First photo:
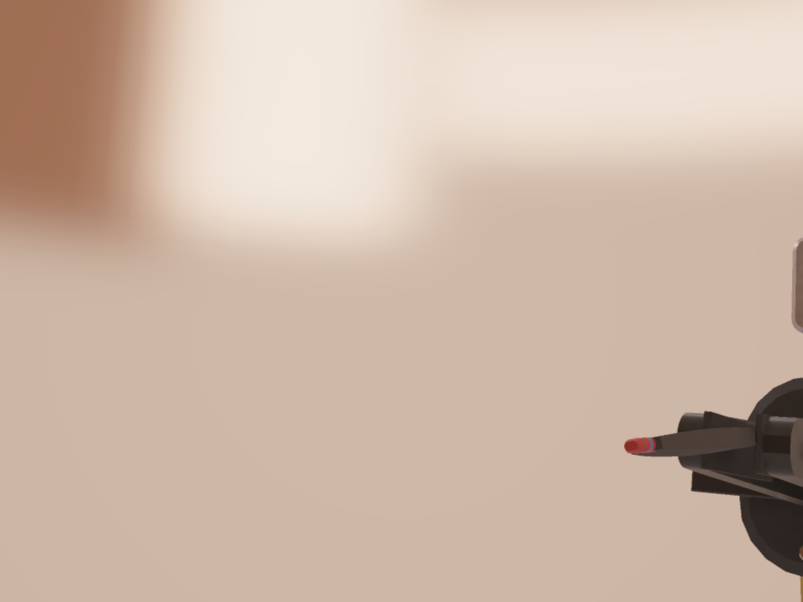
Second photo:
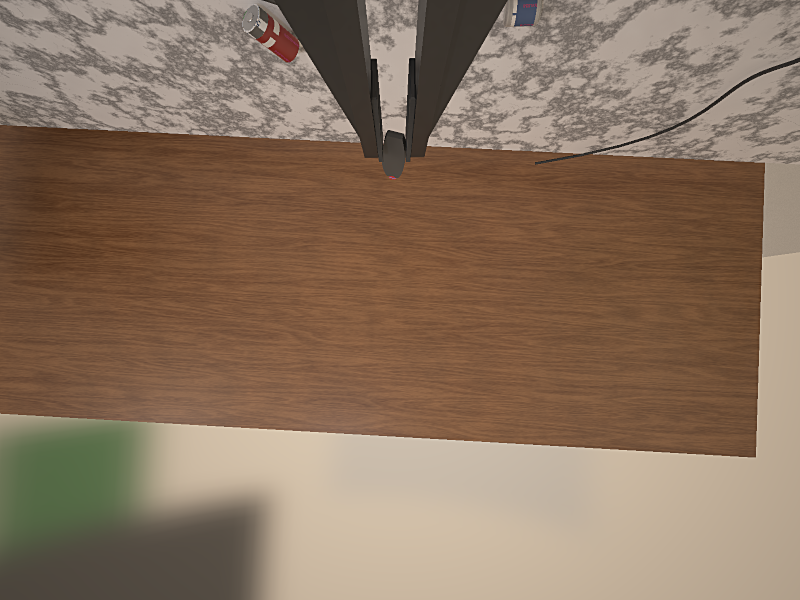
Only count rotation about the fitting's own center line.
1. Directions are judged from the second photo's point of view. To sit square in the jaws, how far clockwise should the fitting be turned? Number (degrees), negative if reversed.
-13
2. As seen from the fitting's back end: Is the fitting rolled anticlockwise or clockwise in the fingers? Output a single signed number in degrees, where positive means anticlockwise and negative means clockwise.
-13
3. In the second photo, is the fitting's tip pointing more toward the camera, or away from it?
Away
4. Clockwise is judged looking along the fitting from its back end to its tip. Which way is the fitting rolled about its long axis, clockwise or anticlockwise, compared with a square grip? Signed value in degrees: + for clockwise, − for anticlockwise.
+13
